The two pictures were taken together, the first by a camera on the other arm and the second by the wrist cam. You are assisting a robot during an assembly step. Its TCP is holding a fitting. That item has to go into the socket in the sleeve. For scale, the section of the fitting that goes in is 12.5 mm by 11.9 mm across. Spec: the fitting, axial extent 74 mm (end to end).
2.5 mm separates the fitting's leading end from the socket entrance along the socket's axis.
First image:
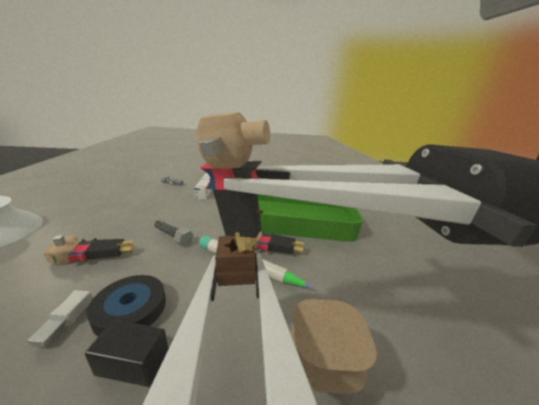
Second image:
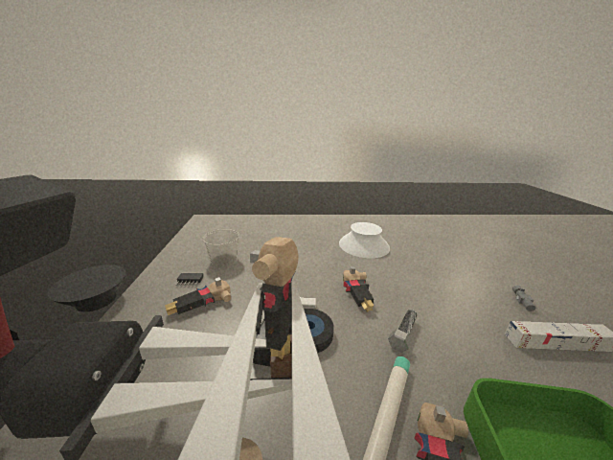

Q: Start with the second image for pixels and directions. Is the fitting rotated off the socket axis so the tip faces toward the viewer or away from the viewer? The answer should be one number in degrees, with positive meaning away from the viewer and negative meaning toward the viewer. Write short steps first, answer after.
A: Tip at (280, 352)
50 mm back along its center line: (279, 280)
If it were straight, that would be at (278, 286)
The difference has a component of 6.6 px away from the viewer
At about 0.98 px/mm, that's 6.6 / 0.98 = 6.7 mm
Its rear end leans asin(6.7 / 50) = 8° that way, so its tip points toward the viewer
So: -8
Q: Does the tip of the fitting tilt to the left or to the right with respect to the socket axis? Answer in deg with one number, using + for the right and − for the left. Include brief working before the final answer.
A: Tip at (280, 352)
50 mm back along its center line: (279, 280)
If it were straight, that would be at (278, 286)
The difference has a component of 0.4 px to the right
At about 1.74 px/mm, that's 0.4 / 1.74 = 0.2 mm
Its rear end leans asin(0.2 / 50) = 0° that way
So: 0
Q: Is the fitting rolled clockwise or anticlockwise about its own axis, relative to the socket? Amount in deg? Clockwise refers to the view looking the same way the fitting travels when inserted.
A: 22° clockwise
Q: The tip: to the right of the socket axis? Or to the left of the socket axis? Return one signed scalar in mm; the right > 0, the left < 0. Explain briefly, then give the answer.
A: Tip at (280, 352), socket at (288, 347)
Gap along the axis ≈ 2.5 mm
Pushed straight in, it lands at (280, 355)
Its miss has a component of 8.2 px to the left
Scale that way ≈ 1.53 px/mm
Offset = 8.2 / 1.53 = 5.4 mm
So: -5.4
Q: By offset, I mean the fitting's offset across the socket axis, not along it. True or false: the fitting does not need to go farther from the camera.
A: False
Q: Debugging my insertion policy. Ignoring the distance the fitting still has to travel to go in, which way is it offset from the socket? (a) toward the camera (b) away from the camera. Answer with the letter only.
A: a
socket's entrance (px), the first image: (235, 245)
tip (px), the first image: (246, 246)
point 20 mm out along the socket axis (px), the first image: (234, 216)
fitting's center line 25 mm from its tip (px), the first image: (239, 209)
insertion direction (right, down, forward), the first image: [-0.02, 0.90, 0.43]
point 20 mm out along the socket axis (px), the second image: (288, 323)
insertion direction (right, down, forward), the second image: [-0.02, 0.93, 0.38]
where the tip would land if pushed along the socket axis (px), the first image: (246, 249)
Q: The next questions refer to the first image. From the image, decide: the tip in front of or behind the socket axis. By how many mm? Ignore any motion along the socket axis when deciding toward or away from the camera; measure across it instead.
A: 5.4 mm in front
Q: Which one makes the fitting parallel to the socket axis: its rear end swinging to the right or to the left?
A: right
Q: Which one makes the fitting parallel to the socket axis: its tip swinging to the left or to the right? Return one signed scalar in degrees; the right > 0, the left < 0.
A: -8
